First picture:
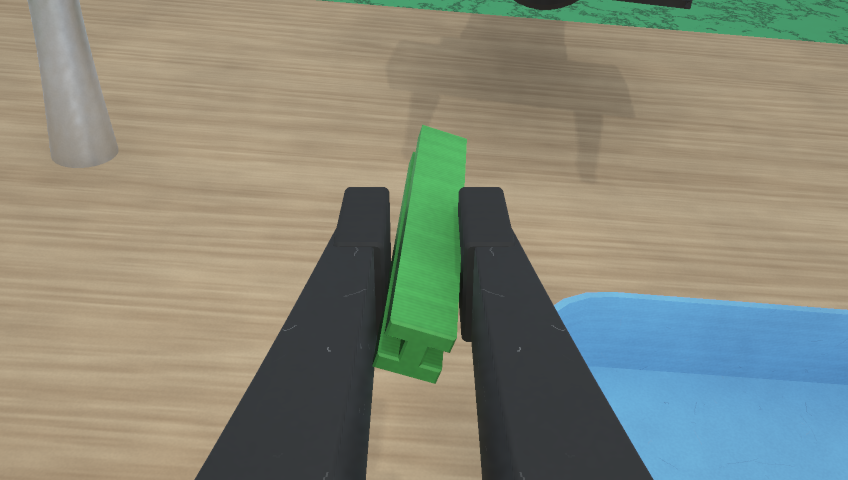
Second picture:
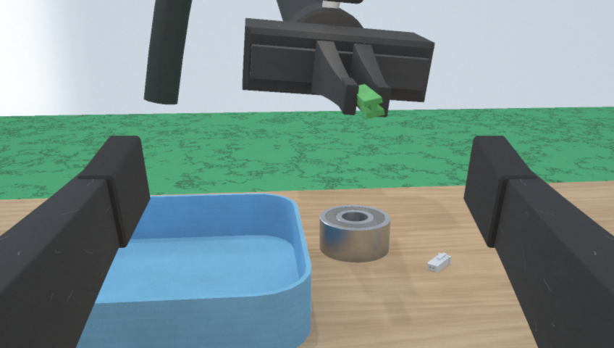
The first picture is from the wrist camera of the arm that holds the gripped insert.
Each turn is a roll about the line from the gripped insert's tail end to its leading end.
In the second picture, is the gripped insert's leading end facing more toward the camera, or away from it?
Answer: Toward
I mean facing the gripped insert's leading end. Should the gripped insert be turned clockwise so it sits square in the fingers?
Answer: Yes
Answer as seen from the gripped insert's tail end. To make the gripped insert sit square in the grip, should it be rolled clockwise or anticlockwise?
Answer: Anticlockwise
